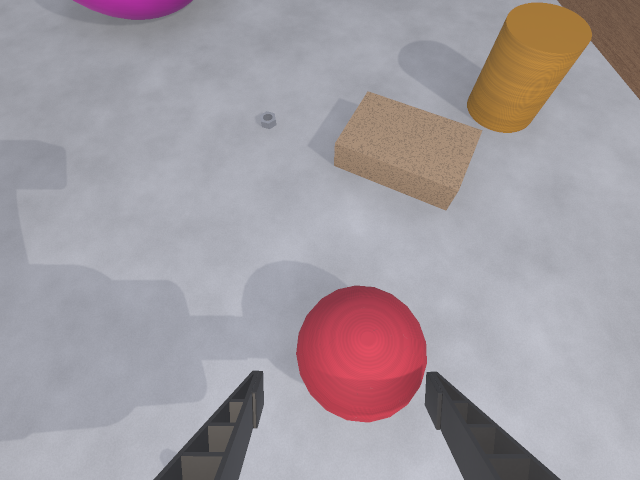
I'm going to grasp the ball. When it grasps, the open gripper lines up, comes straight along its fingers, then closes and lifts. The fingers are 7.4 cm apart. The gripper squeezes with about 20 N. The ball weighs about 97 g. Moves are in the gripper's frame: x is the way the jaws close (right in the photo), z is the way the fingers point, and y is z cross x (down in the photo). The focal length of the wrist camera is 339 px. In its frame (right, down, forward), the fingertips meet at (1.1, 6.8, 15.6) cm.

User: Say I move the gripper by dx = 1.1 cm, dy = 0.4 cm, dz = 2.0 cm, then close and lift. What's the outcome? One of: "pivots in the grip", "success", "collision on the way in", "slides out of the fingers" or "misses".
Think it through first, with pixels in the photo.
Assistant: Open fingertips: (291, 372) and (435, 372)
Their height above the table: 3.4 cm
Way in: clear.
The fingers overlap it by 2.7 cm from their tips.
Width at the pads: 6.4 cm
Once gripped, the pads press on it about 15° from head-on.
Weight: about 97 g
Center of mass: (360, 349)
The pads can hold that.
Answer: success

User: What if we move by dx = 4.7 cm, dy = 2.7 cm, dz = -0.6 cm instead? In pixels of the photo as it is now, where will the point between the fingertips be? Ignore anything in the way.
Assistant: (448, 451)

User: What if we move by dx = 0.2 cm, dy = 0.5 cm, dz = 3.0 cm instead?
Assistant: (345, 363)
